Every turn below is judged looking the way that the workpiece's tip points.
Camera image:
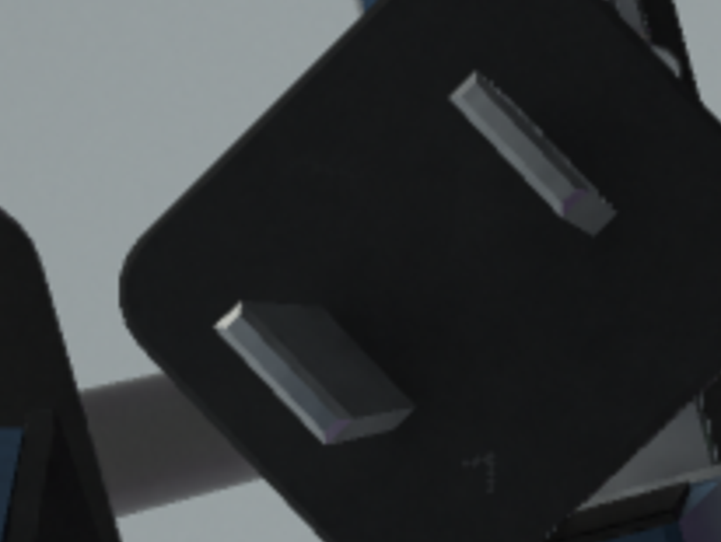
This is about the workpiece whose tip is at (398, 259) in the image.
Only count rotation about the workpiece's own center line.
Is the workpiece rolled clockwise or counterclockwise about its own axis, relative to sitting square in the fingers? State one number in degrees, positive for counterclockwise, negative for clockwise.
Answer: -28
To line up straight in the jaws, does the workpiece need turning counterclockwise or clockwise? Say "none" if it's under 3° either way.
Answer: counterclockwise
